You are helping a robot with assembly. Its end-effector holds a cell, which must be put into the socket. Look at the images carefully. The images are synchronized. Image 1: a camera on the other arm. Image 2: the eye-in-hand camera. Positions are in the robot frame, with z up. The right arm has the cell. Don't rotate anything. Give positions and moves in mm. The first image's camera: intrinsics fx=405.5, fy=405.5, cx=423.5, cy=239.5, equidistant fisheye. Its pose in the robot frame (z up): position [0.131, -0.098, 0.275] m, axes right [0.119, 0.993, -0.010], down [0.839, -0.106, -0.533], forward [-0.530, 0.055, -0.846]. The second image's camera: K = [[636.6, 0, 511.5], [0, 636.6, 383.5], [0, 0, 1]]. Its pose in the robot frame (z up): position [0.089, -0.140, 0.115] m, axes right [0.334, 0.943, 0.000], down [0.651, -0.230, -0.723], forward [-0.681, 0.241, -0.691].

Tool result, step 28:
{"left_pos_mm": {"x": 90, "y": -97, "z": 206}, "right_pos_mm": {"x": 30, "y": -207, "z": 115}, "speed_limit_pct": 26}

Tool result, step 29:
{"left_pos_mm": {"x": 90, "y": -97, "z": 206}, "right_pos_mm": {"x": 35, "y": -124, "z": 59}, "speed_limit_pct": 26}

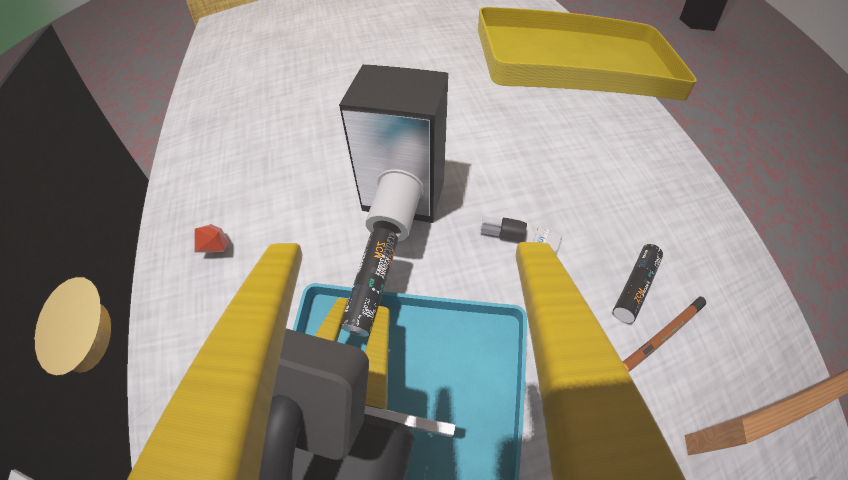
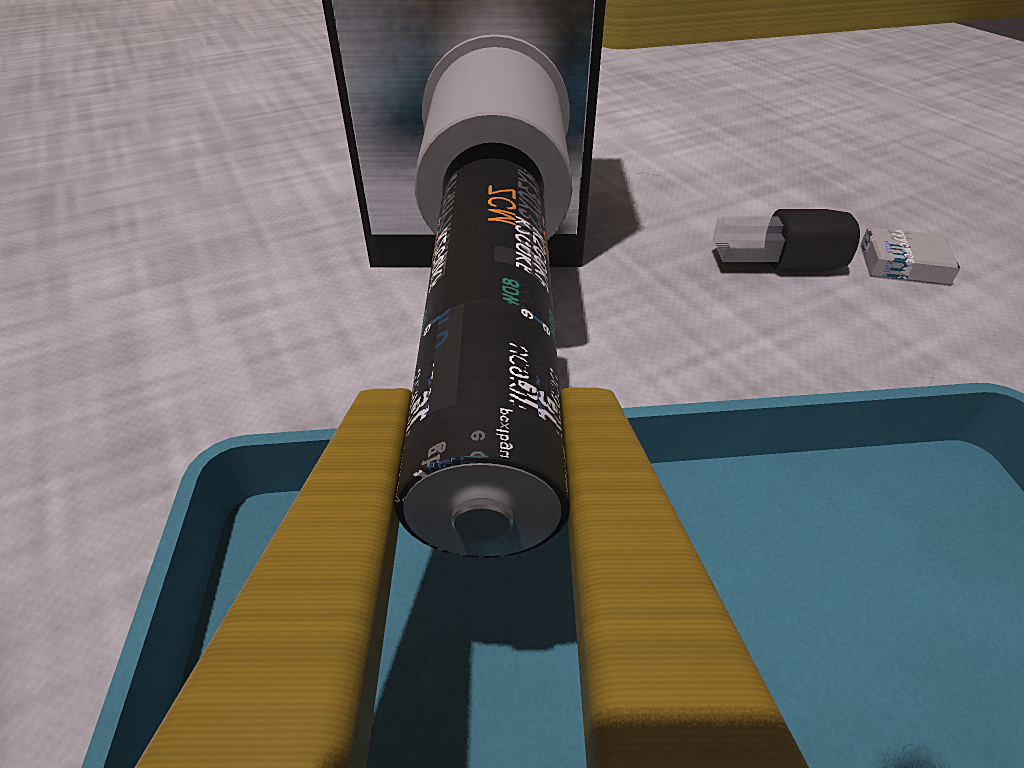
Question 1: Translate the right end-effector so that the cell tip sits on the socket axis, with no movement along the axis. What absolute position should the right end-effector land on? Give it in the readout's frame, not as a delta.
{"x": 35, "y": -124, "z": 59}

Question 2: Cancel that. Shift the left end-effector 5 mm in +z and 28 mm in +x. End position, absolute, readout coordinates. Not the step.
{"x": 118, "y": -97, "z": 211}
